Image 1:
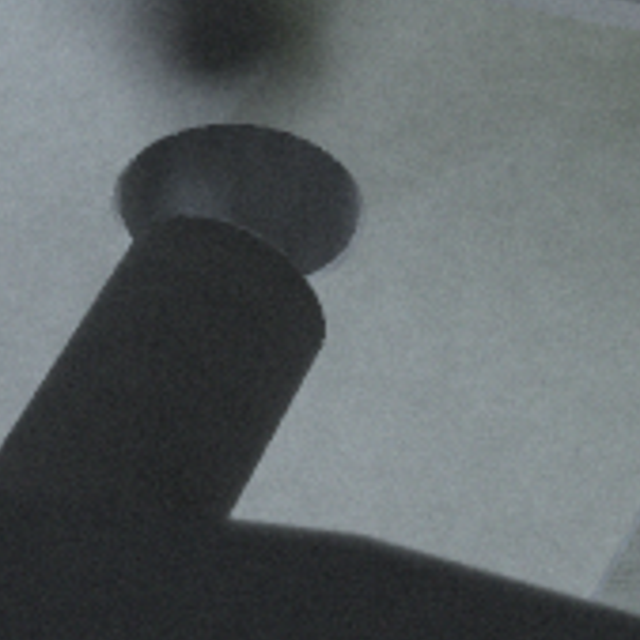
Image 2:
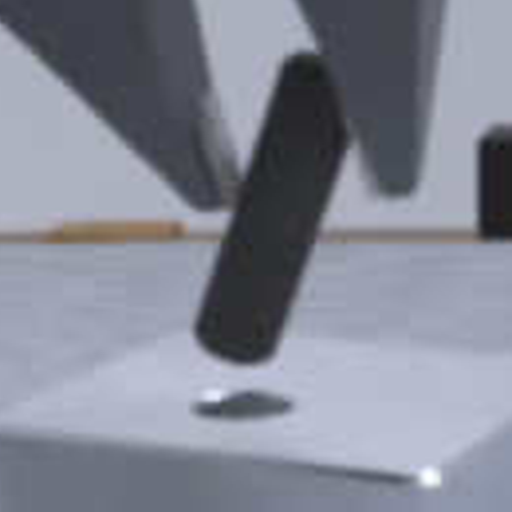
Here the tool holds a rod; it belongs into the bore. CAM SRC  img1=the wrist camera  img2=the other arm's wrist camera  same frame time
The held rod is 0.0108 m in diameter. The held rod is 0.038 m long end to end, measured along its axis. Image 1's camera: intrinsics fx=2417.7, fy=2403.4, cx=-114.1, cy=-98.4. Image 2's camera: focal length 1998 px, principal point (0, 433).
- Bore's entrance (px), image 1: (237, 212)
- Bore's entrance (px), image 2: (242, 405)
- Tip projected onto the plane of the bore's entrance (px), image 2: (232, 412)
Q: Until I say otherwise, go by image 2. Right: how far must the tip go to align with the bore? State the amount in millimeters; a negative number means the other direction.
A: 1.3
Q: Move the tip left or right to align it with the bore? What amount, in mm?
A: Right, 1.3 mm
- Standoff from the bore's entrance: 7.8 mm
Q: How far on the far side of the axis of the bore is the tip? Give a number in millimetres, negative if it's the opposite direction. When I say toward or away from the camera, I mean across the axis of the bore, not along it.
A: -3.3
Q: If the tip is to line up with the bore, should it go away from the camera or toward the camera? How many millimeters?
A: Away, 3.3 mm
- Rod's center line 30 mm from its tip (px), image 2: (308, 125)
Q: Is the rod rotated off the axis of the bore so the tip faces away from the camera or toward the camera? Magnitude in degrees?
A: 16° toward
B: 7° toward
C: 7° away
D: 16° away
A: C
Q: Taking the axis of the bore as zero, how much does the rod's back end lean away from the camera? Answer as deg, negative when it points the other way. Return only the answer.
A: -7
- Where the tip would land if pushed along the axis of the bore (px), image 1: (242, 167)
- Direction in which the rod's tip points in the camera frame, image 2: [-0.26, 0.88, 0.41]
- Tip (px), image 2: (230, 352)
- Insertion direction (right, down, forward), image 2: [0.08, 0.96, 0.28]
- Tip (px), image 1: (236, 276)
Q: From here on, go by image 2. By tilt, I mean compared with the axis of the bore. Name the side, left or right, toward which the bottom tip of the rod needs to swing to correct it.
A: right
